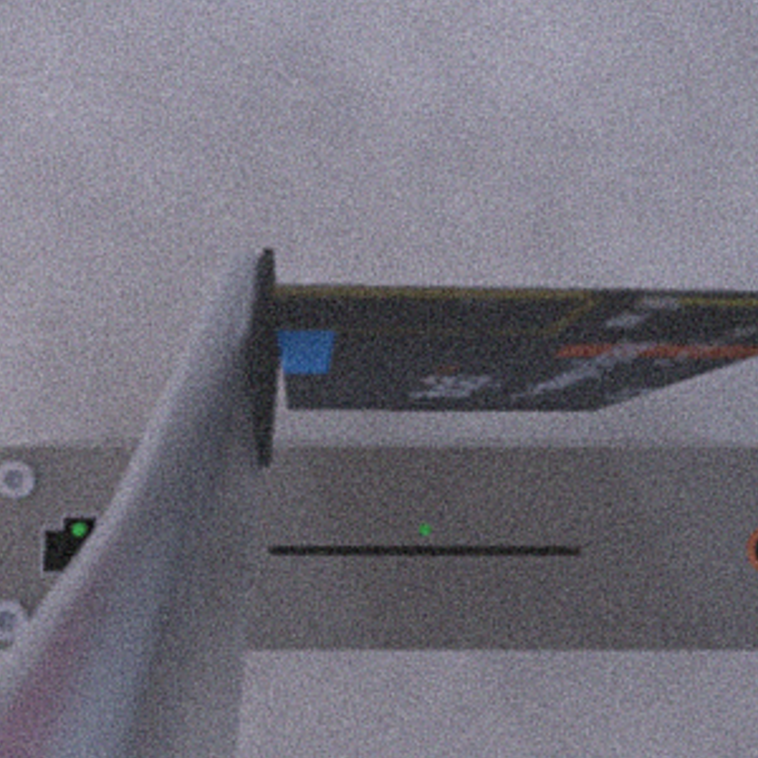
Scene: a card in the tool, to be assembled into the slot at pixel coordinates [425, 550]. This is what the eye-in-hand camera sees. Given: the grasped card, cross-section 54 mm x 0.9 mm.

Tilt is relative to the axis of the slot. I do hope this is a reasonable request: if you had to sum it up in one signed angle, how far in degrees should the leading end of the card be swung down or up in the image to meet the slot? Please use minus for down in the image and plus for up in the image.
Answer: +6°

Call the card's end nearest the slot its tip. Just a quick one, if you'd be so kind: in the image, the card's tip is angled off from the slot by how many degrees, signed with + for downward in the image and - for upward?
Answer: +6°

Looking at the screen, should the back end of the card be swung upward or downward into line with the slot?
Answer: downward

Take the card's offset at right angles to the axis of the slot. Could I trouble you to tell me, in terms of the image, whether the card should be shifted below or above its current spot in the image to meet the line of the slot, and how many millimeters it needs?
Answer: Below, 24.6 mm

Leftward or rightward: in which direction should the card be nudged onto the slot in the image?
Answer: Leftward

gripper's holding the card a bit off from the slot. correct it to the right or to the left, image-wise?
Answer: to the left

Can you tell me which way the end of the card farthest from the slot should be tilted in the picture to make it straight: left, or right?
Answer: Left

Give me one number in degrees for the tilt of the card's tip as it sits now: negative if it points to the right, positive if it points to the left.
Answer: +4°

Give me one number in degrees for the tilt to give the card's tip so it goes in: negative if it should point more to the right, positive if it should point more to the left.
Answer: -4°
